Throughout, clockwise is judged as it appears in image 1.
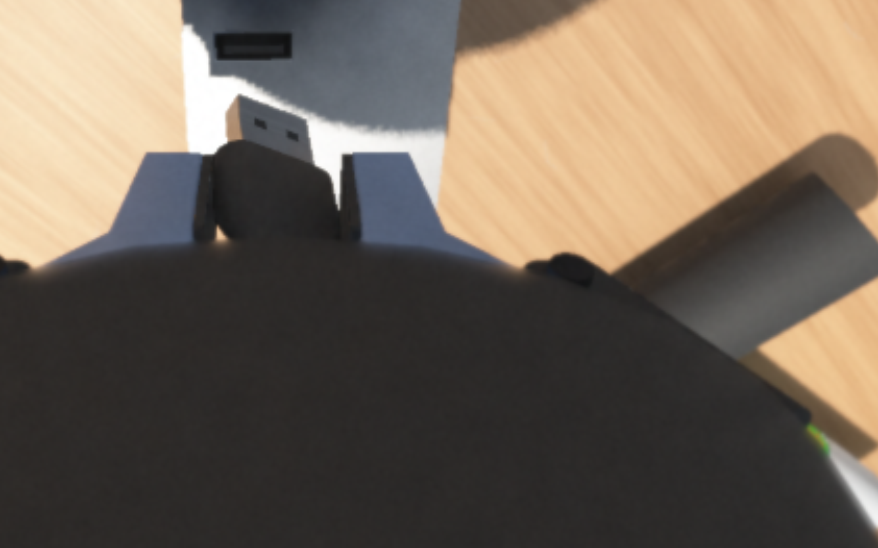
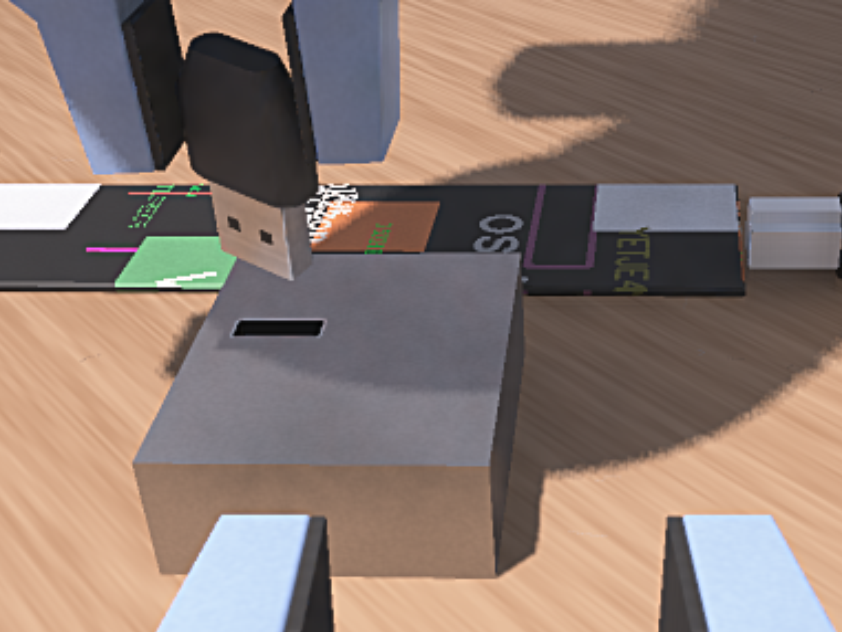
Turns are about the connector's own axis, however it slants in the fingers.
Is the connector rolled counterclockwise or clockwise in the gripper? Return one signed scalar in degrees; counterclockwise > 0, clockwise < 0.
-29.5
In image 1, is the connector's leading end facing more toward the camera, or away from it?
Away
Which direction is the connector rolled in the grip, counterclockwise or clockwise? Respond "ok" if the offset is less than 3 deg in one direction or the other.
Clockwise
